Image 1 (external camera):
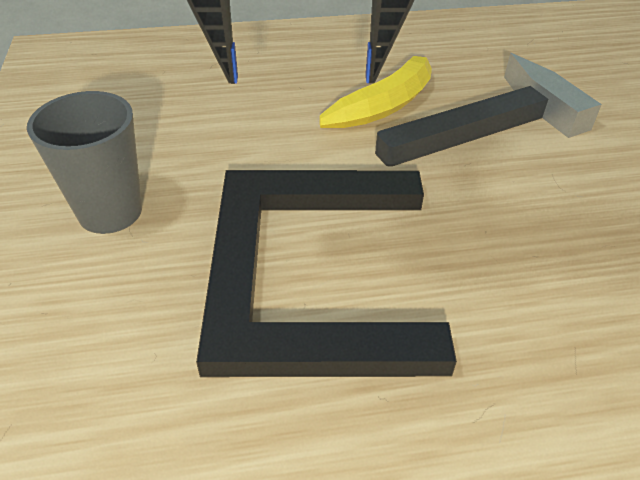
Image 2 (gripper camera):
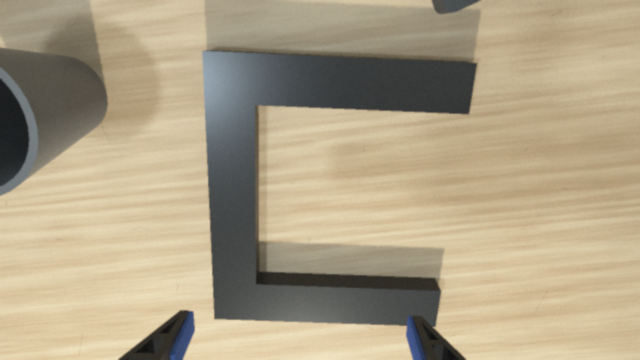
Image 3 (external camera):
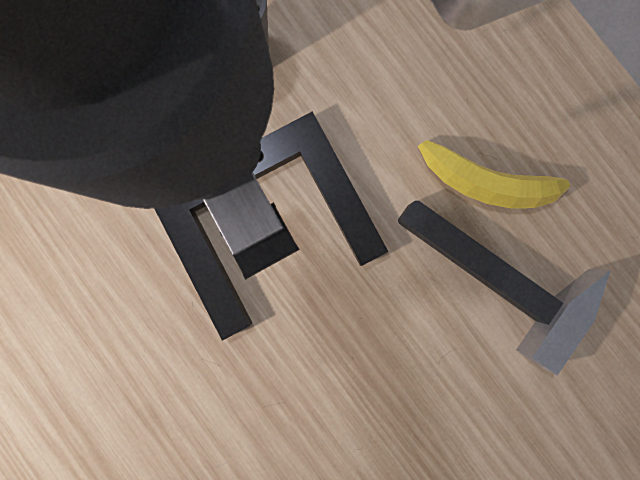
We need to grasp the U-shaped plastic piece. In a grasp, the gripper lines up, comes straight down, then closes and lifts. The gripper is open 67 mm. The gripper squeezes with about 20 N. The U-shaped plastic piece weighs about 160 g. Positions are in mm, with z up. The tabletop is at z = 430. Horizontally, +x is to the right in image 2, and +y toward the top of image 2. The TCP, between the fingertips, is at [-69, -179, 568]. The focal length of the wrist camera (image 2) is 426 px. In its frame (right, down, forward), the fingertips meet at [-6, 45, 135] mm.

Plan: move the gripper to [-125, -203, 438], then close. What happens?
It's held firmly, and lifts cleanly.

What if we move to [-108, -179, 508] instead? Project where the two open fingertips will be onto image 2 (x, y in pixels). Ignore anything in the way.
[144, 235] and [294, 239]

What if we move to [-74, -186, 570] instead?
[179, 342] and [391, 347]
